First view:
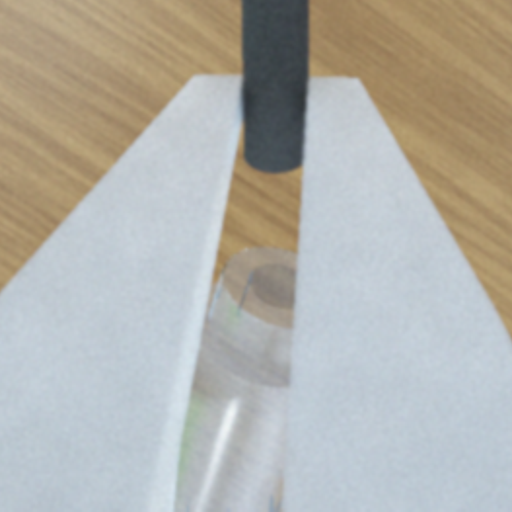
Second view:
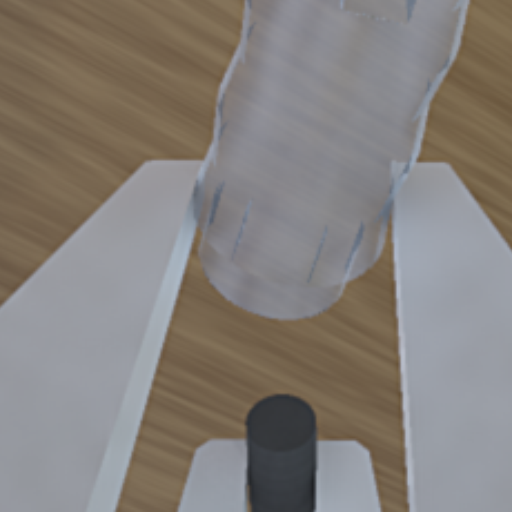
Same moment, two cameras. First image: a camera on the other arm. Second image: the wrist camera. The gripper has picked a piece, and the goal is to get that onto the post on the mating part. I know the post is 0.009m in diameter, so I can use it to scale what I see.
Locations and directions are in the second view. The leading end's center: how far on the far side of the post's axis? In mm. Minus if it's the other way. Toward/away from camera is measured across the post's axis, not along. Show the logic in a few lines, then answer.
The second view: leading end at [272, 263], post at [280, 422]
The first view: leading end at [280, 285], post at [275, 154]
Let g be the gap along the axis, d the offset away from the second view's camera, and s the offset to the right in the second view
s ≈ -0.3 mm
In the second view it looks 17.9 mm out along the axis: 0.64 g + 0.77 d = 17.9
In the first view it looks 19.0 mm out along the axis: 0.84 g - 0.55 d - 0.07 s = 19.0
Solving: g = 24.5 mm, d = 2.9 mm
So: 2.9

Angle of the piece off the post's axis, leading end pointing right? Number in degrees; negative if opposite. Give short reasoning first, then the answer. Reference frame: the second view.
Leading end at [272, 263]
30 mm back along its center line: [337, 65]
If it were straight, that would be at [264, 57]
The difference has a component of 71.7 px right
At about 9.3 px/mm, that's 71.7 / 9.3 = 7.7 mm
Its back end leans asin(7.7 / 30) = 15° that way, so its leading end points left
So: -15

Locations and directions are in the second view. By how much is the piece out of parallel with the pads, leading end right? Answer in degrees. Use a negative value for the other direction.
-15
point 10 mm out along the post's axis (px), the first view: [276, 215]
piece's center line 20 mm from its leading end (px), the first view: [247, 386]
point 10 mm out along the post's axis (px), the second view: [278, 367]
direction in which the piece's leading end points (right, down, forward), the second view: [-0.25, 0.82, 0.51]
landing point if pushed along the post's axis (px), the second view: [278, 404]
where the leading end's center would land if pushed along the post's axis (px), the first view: [280, 143]

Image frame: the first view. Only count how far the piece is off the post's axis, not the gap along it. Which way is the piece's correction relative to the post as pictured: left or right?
Left
